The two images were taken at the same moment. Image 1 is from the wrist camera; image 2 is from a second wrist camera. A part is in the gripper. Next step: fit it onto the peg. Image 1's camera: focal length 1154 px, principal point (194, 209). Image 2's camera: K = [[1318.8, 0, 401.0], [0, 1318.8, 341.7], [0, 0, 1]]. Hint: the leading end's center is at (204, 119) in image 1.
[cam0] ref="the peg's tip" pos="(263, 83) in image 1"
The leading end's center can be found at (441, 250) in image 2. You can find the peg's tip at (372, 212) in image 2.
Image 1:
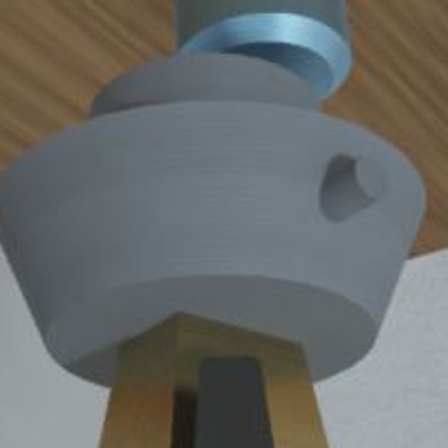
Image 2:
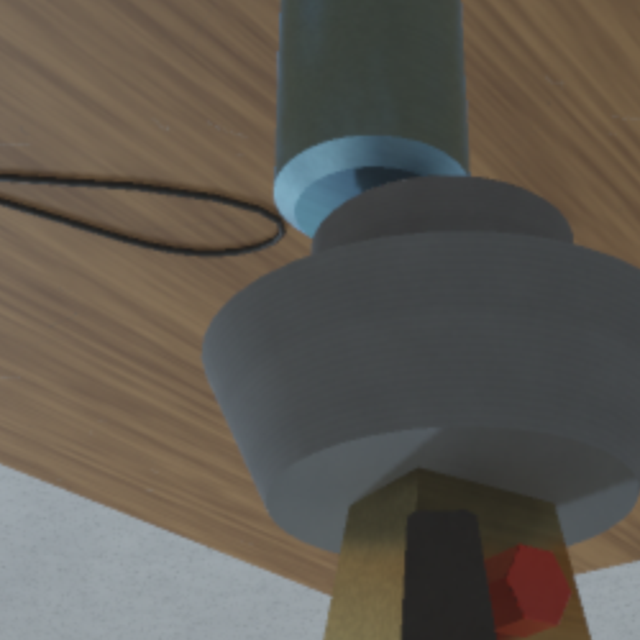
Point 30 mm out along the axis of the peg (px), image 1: (278, 344)
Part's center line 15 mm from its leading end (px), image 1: (208, 246)
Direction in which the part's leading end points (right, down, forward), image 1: [-0.02, -0.88, 0.48]
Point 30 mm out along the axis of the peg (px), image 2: (375, 508)
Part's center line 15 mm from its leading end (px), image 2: (447, 393)
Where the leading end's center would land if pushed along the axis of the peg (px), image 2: (440, 210)
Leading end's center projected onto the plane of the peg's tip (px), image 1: (203, 85)
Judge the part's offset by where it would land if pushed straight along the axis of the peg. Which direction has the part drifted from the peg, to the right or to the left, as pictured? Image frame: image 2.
It has drifted to the right.
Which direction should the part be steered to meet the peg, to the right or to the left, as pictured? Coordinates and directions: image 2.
It should be steered to the left.
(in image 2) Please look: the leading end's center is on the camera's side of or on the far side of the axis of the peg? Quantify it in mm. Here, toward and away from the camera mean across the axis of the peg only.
0.1 mm to the camera's side
